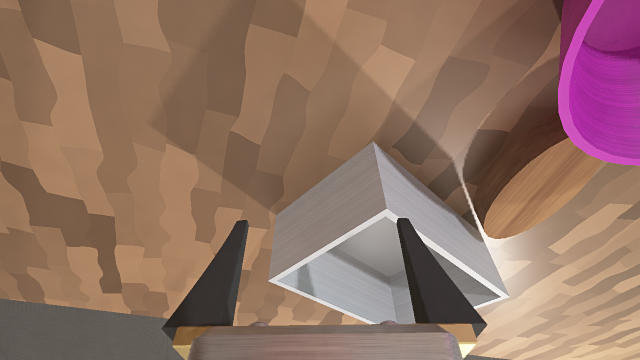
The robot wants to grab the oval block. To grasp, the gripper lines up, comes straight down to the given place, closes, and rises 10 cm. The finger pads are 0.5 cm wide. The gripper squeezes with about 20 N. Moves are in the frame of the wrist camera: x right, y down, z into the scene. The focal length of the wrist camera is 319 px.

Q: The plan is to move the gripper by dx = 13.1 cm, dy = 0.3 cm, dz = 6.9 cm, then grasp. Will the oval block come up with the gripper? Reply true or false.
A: false

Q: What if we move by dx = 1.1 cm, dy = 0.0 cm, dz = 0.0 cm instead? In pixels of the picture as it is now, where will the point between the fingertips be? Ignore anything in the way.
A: (349, 221)

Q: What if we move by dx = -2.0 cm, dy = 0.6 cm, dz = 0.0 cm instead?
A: (274, 236)

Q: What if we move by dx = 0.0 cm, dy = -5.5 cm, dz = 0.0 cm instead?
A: (322, 91)

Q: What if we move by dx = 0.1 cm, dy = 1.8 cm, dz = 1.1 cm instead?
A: (323, 257)
